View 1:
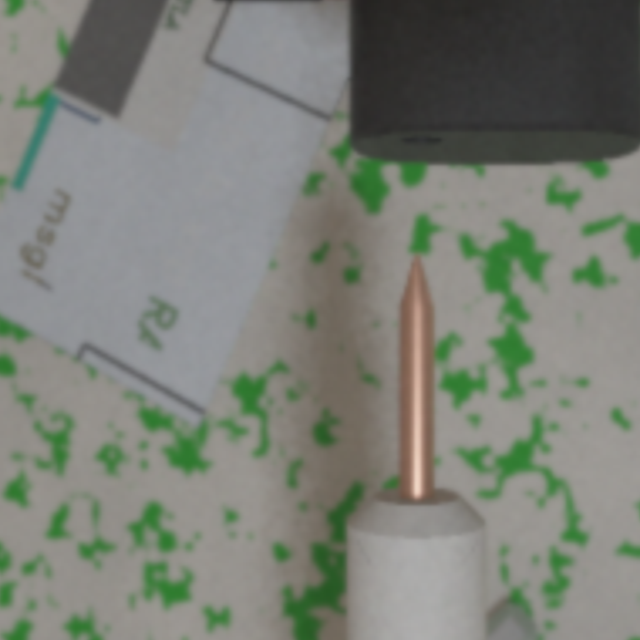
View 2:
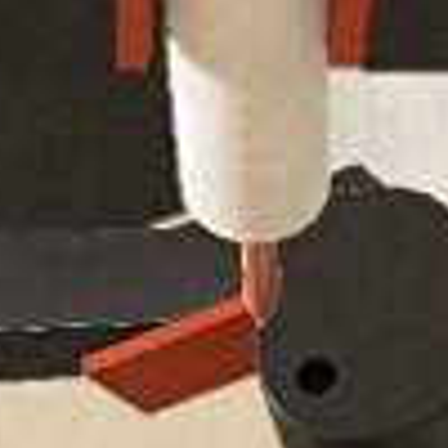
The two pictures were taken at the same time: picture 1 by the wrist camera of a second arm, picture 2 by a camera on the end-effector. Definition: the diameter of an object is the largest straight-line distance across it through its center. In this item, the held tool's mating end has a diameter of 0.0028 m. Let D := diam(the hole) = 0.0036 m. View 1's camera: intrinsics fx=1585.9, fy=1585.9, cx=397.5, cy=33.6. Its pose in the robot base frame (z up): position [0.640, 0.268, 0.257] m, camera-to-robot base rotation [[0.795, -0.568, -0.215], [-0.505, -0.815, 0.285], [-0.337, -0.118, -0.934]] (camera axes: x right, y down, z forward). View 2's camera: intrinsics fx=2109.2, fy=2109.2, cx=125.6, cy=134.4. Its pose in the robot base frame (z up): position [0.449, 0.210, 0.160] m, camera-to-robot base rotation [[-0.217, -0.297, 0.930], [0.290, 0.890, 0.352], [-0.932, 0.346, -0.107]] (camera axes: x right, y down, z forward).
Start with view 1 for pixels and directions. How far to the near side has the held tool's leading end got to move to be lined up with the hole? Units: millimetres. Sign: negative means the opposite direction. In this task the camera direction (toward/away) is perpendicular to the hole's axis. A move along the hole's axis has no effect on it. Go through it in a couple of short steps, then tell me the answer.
View 1: leading end at [416, 254], hole at [422, 140]
View 2: leading end at [263, 327], hole at [316, 375]
Let g be the gap along the axis, d the offset away from view 1's camera, and s the offset to the right in view 1
s ≈ -0.5 mm
In view 1 it looks 9.1 mm out along the axis: 0.99 g + 0.16 d = 9.1
In view 2 it looks -2.9 mm across the axis (right is positive): 0.98 d + 0.19 s = -2.9
Solving: g = 9.7 mm, d = -2.9 mm
Final answer: -2.9
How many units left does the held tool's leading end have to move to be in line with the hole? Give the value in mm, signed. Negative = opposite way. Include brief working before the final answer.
Leading end at [416, 254], hole at [422, 140]
Gap along the axis ≈ 9.7 mm
Pushed straight in, it lands at [416, 134]
Its miss has a component of 5.5 px left
Scale that way ≈ 12.13 px/mm
Offset = 5.5 / 12.13 = 0.5 mm
Final answer: -0.5
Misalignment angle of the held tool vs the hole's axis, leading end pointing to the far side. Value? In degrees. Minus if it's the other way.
-9
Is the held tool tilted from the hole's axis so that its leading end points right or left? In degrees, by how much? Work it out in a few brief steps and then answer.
Leading end at [416, 254]
20 mm back along its center line: [416, 508]
If it were straight, that would be at [417, 514]
The difference has a component of 1.3 px left
At about 12.77 px/mm, that's 1.3 / 12.77 = 0.1 mm
Its back end leans asin(0.1 / 20) = 0° that way
Final answer: 0°
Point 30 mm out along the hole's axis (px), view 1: [423, 515]
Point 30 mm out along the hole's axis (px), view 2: [253, 179]
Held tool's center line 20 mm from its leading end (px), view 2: [256, 189]
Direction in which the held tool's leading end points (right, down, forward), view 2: [0.08, 0.59, 0.80]
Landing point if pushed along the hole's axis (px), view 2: [283, 384]
